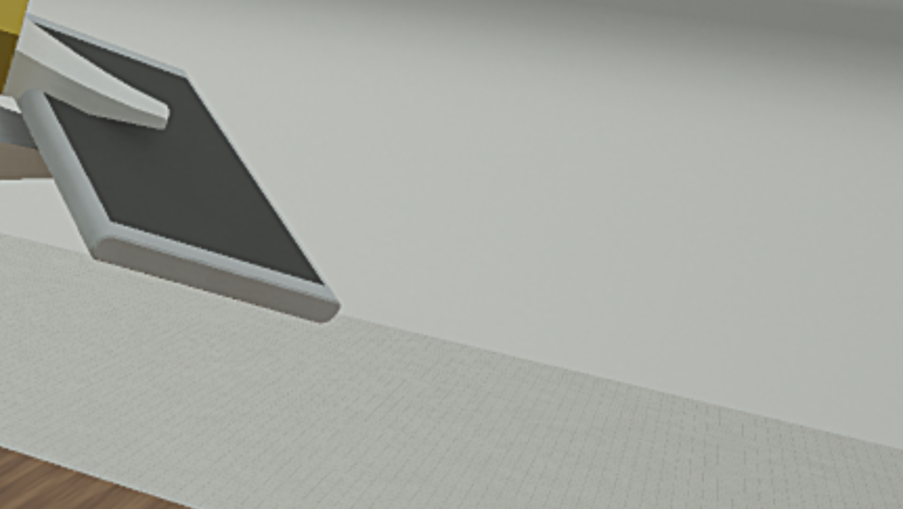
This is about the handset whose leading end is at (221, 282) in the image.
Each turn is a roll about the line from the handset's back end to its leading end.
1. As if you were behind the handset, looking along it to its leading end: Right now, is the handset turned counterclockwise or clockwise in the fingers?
Counterclockwise
